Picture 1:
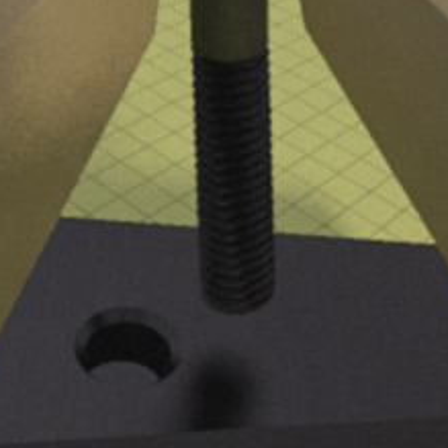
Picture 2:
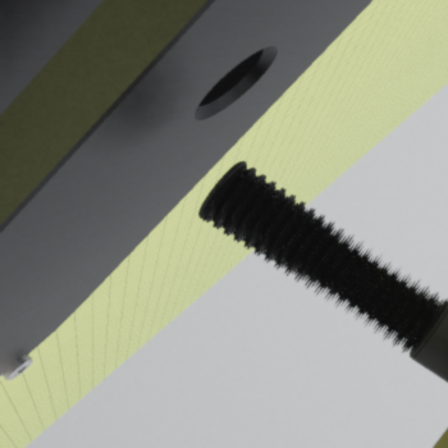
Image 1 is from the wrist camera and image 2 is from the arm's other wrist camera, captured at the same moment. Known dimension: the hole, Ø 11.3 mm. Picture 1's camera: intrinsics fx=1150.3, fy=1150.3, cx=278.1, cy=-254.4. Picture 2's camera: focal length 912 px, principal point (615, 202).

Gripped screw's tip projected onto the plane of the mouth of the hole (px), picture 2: (180, 149)

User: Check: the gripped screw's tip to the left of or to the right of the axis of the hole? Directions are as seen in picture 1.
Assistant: Right

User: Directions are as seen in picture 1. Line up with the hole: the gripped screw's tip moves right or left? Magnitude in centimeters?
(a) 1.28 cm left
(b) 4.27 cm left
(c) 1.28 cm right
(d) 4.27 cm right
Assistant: a
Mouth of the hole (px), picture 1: (128, 345)
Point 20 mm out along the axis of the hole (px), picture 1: (146, 209)
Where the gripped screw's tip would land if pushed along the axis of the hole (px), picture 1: (230, 338)
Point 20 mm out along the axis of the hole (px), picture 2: (348, 192)
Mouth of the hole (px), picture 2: (237, 83)
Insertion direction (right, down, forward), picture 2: [-0.69, -0.71, -0.12]
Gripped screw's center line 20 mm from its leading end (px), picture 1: (233, 149)
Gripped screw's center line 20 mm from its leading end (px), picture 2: (344, 271)

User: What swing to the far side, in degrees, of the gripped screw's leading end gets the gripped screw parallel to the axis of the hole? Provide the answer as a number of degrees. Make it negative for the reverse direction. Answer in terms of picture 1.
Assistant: 2.7

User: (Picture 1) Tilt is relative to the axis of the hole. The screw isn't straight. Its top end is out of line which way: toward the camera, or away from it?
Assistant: away
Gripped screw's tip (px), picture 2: (220, 188)
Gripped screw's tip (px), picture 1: (237, 291)

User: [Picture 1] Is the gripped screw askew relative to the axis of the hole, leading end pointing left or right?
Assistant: Right
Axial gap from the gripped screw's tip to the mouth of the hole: 0.73 cm

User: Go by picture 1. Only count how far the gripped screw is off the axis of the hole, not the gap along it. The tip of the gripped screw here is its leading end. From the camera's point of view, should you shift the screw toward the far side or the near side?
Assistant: The near side

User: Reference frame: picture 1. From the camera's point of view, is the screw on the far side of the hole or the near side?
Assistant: The far side

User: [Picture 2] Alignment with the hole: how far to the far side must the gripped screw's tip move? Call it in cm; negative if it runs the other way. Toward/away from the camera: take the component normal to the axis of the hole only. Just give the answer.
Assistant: -0.71

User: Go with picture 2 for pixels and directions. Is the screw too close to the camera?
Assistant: No.

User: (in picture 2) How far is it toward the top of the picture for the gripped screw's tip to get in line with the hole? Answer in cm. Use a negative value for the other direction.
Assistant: 1.13
